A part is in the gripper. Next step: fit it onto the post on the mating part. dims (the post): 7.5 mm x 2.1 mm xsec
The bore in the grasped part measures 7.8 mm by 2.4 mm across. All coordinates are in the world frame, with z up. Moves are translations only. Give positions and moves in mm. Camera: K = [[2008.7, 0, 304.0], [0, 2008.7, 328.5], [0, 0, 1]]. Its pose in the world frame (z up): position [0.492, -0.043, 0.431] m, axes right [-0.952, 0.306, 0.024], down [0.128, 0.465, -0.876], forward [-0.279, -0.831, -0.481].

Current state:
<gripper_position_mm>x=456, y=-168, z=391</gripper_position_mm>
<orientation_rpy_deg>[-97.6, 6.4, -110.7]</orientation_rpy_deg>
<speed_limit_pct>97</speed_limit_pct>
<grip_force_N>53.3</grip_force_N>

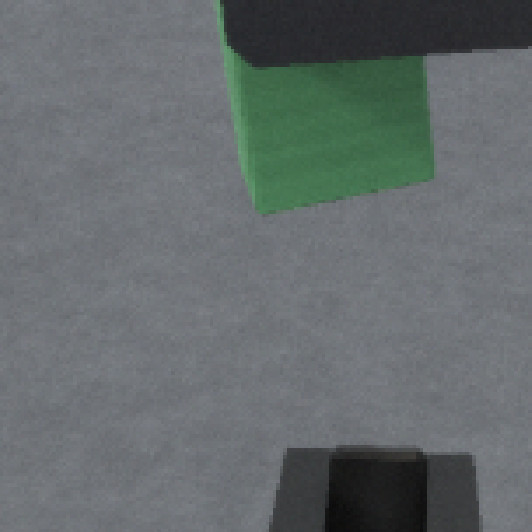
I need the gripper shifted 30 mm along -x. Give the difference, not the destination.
x=-30, y=0, z=0
